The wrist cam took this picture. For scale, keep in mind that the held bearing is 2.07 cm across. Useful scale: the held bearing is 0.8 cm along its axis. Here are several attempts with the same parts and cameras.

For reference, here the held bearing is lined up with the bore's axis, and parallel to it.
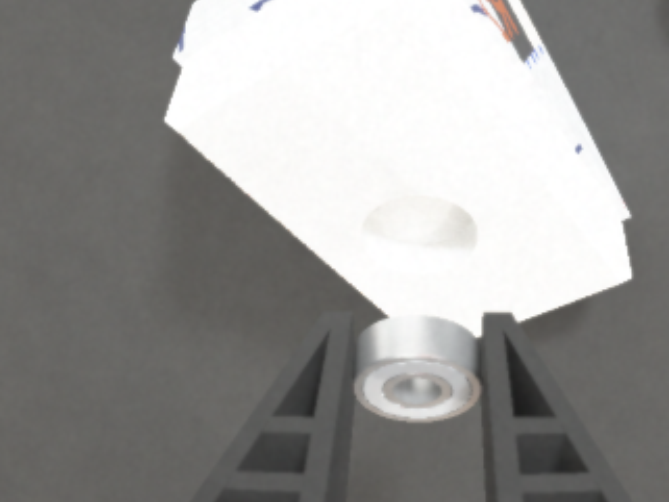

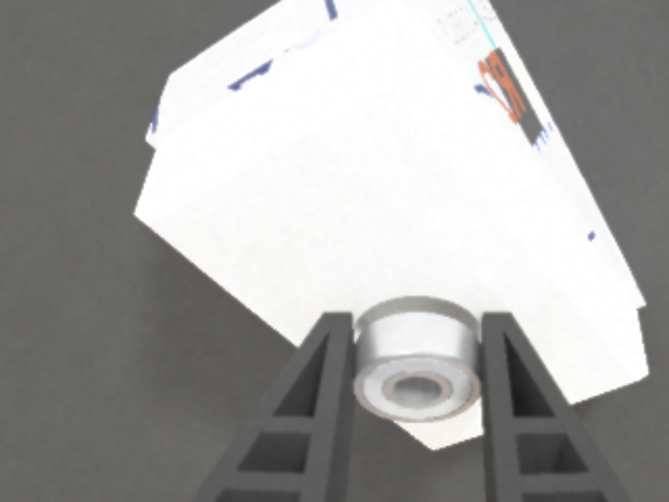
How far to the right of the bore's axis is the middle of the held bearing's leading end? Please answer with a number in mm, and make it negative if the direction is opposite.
0.0

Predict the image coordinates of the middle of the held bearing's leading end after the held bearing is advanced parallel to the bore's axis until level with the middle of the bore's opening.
[417, 336]

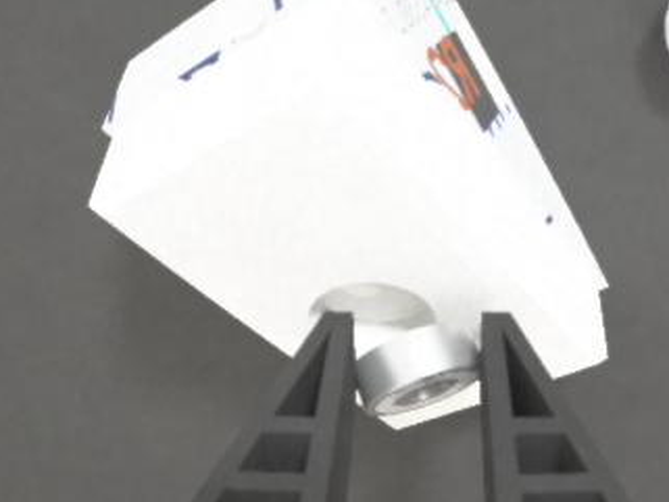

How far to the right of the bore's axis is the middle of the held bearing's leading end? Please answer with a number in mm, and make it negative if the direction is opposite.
+6.6

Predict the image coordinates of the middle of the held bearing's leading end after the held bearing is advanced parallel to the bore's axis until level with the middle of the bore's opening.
[411, 324]

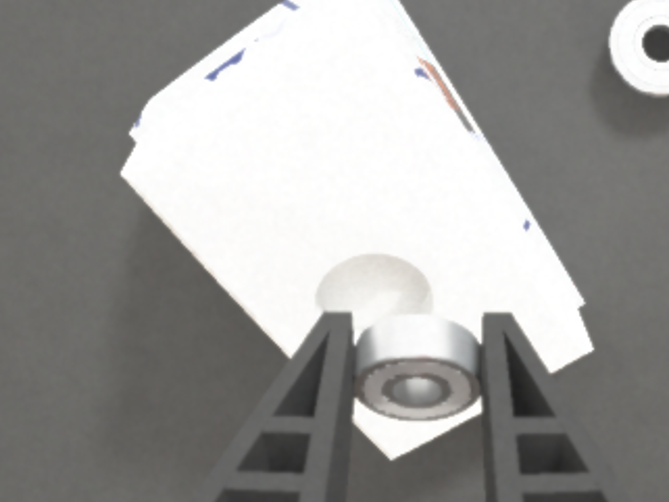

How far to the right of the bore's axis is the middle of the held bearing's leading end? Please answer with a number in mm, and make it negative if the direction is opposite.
+6.8

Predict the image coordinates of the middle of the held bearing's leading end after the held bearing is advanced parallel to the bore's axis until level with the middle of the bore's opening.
[411, 299]

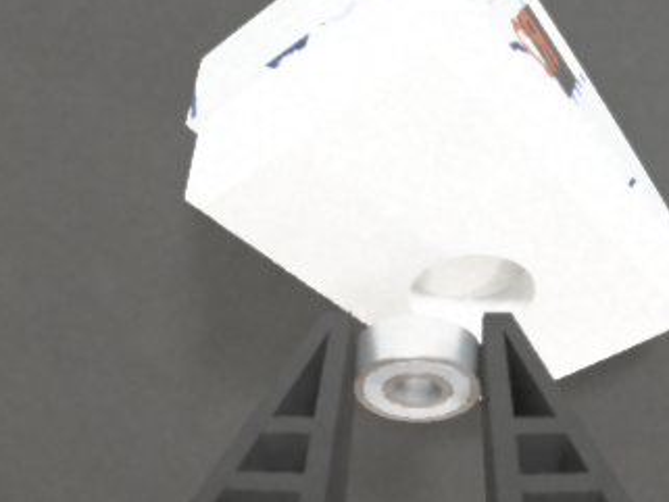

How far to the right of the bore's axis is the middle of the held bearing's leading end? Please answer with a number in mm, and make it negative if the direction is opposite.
-9.7

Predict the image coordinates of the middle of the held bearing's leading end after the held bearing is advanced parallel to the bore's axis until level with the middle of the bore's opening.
[415, 306]

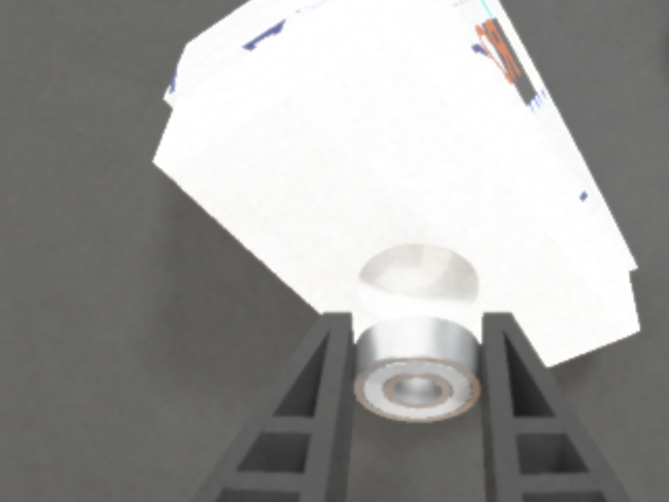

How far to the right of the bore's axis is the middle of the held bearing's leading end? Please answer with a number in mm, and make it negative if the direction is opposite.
+0.1

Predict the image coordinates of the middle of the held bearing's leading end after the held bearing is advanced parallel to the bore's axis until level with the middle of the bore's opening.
[419, 287]

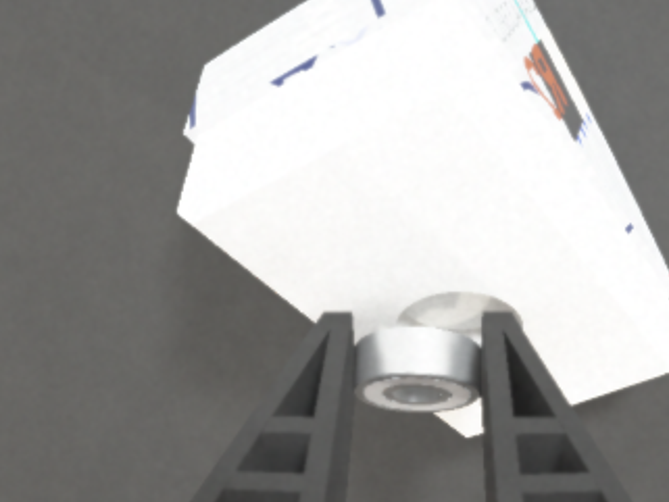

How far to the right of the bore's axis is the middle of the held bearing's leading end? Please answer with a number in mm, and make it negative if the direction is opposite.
-6.8

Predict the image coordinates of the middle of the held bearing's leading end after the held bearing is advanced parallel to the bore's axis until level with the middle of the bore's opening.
[418, 331]
